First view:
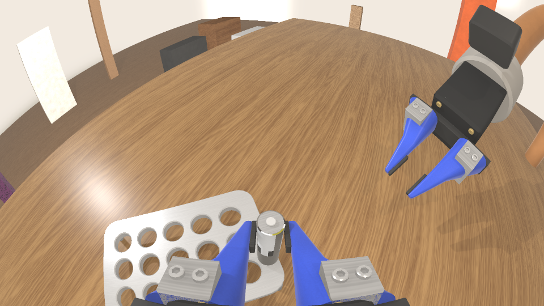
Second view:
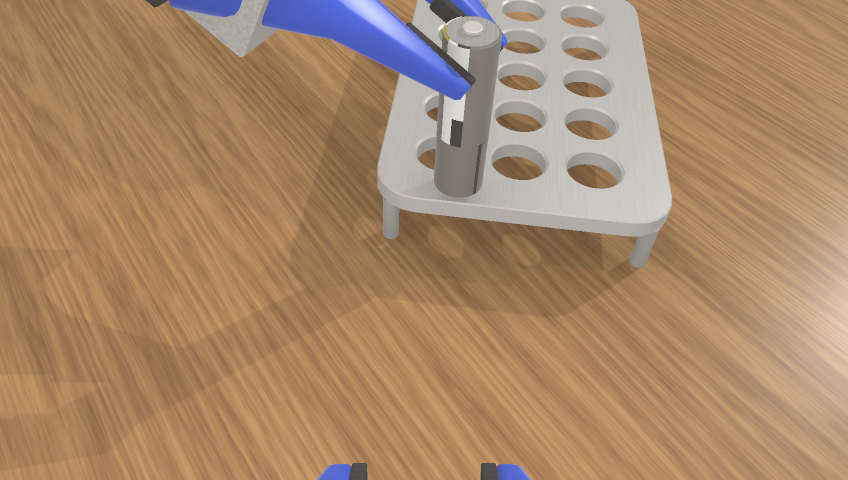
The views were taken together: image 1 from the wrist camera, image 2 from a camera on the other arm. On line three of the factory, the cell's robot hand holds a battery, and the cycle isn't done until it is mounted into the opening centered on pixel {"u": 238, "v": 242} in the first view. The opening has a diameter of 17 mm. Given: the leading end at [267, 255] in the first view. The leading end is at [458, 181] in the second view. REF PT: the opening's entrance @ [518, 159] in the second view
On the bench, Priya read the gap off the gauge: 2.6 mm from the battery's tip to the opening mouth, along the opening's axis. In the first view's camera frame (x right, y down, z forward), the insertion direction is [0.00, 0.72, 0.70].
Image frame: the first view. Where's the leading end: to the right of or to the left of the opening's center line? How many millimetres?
Right, 18.4 mm
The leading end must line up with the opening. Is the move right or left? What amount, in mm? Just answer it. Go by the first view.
Left, 18.4 mm
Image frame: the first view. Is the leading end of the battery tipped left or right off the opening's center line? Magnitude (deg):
Left, 2°
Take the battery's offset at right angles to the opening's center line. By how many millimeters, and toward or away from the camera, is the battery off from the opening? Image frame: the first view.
15.3 mm toward the camera.
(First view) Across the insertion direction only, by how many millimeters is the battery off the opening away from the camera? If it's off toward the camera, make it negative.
-15.3 mm
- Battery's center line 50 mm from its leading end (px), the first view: [270, 222]
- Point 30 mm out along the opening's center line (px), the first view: [232, 222]
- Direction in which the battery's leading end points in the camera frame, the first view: [-0.04, 0.72, 0.69]
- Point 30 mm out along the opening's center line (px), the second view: [534, 77]
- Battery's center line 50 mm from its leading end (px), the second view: [472, 30]
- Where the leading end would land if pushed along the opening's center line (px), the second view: [457, 187]
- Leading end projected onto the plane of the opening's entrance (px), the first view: [268, 257]
